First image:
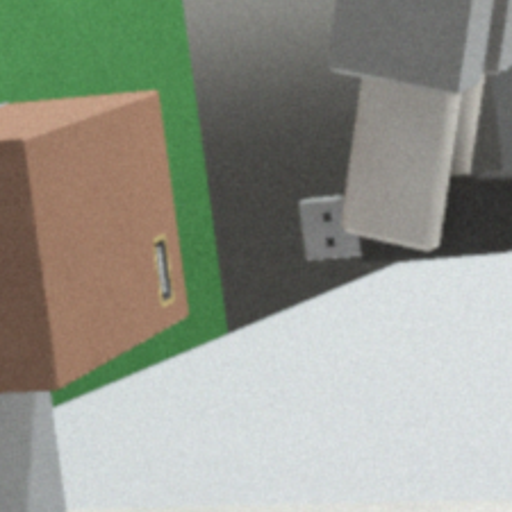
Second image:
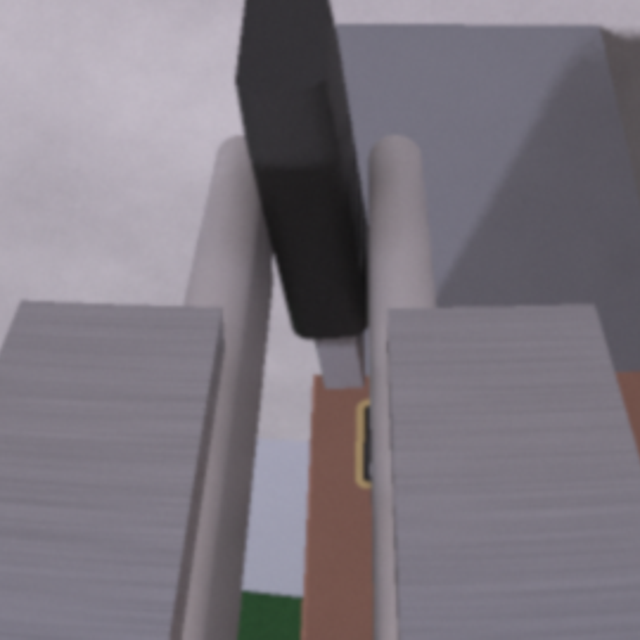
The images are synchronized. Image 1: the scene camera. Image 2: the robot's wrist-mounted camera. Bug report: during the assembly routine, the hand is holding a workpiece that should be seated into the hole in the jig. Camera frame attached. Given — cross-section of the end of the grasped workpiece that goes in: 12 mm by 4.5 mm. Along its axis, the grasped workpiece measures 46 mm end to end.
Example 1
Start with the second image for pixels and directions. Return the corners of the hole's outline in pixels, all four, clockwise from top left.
[363, 405], [400, 405], [401, 482], [362, 482]
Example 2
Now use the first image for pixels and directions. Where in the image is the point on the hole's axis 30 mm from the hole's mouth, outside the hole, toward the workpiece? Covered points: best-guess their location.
[298, 261]
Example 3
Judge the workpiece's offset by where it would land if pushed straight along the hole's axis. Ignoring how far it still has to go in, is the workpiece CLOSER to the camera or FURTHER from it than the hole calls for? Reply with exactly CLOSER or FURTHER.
FURTHER
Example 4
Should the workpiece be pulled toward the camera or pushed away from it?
pulled
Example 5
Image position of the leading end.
[304, 229]
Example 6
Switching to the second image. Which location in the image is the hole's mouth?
[382, 443]
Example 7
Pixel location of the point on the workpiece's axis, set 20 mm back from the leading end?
[322, 232]
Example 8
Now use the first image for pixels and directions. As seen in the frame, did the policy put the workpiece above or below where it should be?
Above
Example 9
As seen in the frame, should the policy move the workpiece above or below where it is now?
Below
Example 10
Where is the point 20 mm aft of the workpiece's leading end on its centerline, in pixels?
[399, 221]
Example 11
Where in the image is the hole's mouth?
[163, 270]
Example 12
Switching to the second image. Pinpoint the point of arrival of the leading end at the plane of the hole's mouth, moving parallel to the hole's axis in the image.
[346, 477]
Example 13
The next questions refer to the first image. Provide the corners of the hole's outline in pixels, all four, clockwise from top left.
[154, 242], [164, 238], [172, 297], [162, 302]
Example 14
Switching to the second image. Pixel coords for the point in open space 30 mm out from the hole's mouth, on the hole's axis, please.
[386, 311]
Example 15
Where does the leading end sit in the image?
[345, 346]
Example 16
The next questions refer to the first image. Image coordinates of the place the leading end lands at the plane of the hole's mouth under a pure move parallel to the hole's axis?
[168, 239]
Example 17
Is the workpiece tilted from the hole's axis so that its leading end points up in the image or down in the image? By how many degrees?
1° down
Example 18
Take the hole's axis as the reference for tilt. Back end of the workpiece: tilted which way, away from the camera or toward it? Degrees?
Away from the camera, 6°
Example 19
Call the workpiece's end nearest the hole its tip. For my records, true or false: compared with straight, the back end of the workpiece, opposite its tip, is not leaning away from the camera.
False
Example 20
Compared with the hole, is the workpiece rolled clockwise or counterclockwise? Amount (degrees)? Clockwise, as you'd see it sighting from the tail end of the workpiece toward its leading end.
1° counterclockwise
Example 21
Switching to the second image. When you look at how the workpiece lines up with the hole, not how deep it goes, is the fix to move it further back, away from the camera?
Yes
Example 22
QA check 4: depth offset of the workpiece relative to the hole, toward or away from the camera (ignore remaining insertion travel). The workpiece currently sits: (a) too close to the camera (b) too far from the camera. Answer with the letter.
a
